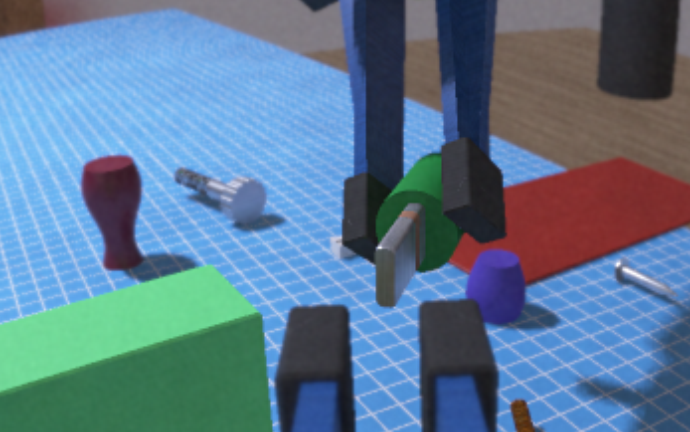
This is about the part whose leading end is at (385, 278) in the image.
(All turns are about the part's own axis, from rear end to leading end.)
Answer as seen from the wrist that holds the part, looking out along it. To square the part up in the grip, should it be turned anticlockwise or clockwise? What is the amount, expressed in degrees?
26° clockwise
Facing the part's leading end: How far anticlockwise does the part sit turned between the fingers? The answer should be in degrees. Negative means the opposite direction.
-26
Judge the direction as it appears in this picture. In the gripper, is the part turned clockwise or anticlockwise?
Clockwise
